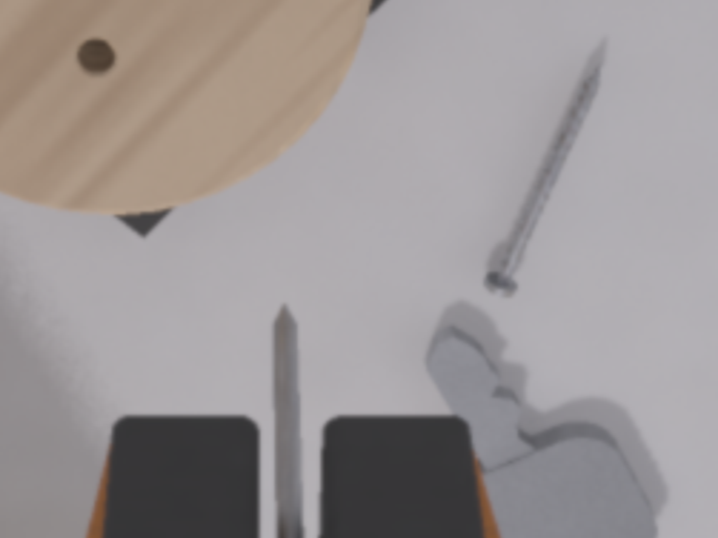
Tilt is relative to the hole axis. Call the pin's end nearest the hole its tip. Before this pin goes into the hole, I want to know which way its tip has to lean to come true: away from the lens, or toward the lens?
Away from the lens
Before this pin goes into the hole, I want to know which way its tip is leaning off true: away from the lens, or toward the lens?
Toward the lens
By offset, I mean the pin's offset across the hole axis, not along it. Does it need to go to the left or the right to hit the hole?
left
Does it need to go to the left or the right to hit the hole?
left
